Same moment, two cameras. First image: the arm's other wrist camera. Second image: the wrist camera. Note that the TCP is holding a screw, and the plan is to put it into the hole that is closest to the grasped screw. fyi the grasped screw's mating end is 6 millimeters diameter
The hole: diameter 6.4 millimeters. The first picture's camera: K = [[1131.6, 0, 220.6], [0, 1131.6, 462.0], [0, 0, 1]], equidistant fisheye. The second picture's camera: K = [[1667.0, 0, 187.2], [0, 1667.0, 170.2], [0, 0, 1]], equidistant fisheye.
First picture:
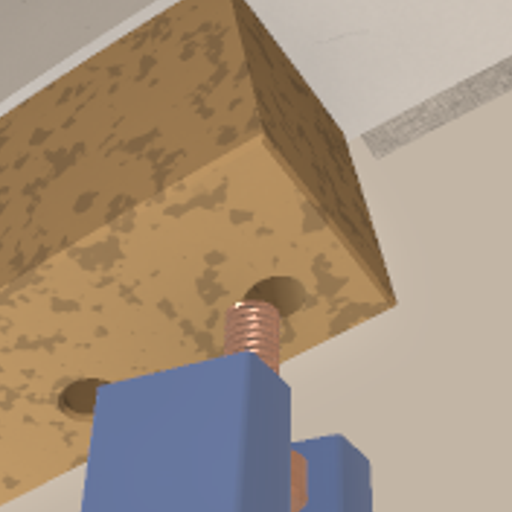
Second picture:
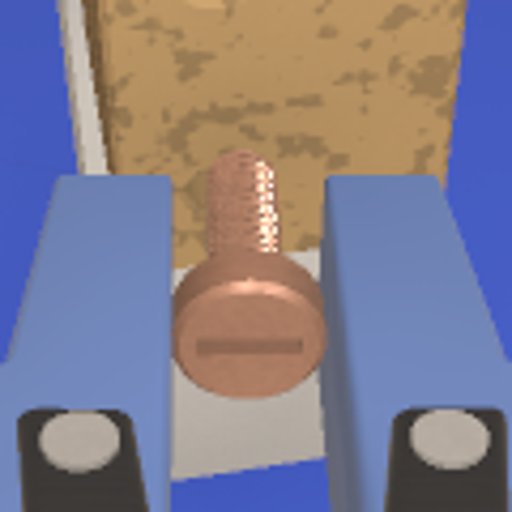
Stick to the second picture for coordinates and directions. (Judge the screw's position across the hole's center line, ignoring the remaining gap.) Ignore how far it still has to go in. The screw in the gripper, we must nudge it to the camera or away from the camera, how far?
Away from the camera, 2.5 mm.

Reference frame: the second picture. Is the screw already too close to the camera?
Yes

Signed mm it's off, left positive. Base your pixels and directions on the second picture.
-1.4 mm

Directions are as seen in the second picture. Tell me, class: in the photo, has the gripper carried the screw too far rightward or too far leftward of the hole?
It has carried it too far rightward.

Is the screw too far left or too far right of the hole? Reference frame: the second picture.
right

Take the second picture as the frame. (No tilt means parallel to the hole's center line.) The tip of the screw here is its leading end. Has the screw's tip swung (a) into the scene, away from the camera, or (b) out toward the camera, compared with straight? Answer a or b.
a

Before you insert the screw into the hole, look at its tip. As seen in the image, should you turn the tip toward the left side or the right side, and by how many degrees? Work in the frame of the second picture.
The left side, 6 degrees
